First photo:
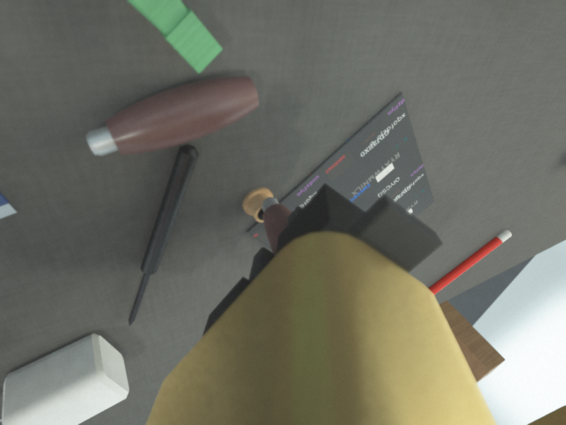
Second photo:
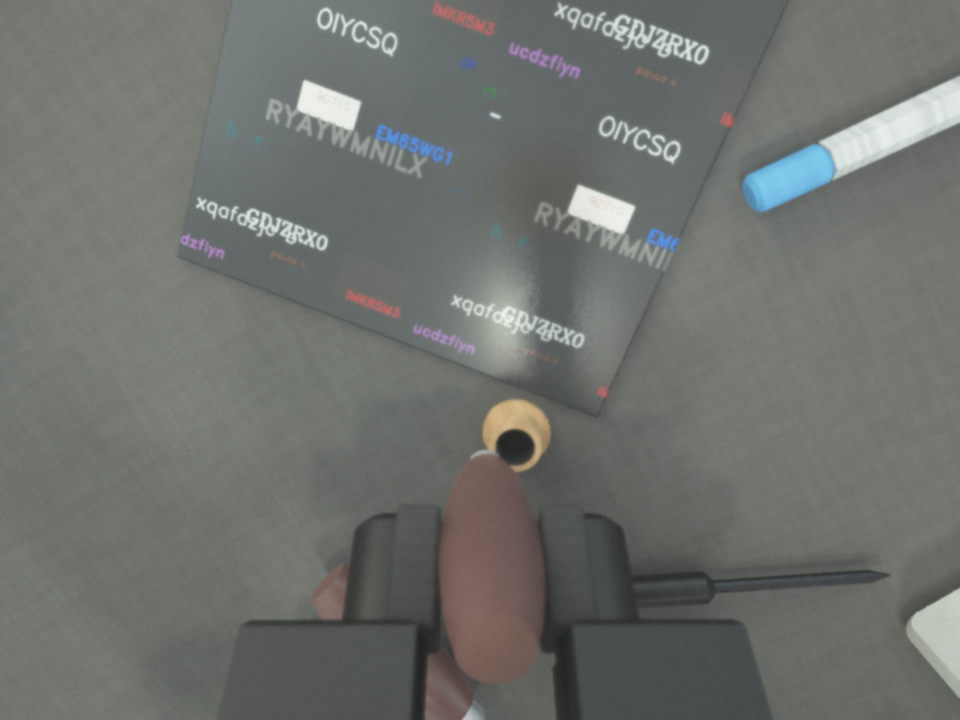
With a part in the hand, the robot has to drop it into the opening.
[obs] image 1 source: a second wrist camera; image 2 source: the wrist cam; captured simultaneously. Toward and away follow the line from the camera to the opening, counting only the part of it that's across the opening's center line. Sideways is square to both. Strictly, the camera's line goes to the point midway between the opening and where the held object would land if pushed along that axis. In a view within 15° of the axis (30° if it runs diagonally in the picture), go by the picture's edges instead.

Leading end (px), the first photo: [268, 202]
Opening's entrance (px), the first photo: [266, 212]
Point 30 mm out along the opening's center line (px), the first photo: [299, 260]
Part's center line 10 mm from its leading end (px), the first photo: [277, 218]
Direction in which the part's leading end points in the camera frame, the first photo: [-0.40, -0.69, 0.60]
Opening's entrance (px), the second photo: [515, 447]
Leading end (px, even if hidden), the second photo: [485, 463]
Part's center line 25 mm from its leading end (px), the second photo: [489, 529]
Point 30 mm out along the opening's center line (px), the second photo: [508, 524]
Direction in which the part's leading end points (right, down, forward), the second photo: [-0.01, -0.27, 0.96]
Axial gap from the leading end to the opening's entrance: 0.09 cm
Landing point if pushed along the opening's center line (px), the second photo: [486, 461]
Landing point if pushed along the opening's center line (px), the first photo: [267, 200]

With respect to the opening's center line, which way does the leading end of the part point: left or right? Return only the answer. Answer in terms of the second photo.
Left

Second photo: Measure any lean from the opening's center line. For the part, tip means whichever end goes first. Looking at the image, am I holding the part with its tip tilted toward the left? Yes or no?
Yes

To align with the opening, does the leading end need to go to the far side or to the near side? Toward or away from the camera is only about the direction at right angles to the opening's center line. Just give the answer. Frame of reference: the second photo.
Near side

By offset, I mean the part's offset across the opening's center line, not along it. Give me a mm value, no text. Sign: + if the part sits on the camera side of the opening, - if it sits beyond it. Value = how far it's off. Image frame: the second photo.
-4.1
